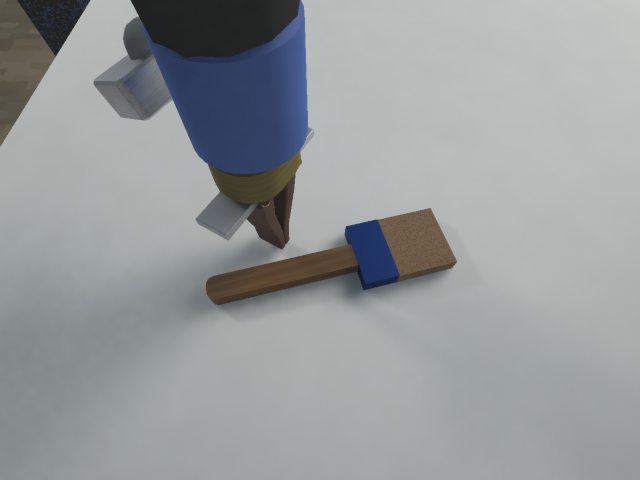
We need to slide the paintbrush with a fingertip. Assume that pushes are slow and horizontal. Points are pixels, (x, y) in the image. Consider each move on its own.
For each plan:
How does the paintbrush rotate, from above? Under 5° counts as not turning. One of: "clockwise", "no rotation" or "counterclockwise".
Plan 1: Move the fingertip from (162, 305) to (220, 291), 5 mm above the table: no rotation
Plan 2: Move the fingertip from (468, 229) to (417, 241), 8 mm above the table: no rotation
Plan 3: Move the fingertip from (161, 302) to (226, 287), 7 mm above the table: no rotation
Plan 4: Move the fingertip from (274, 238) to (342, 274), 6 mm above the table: counterclockwise
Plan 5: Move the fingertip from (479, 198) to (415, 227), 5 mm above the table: no rotation
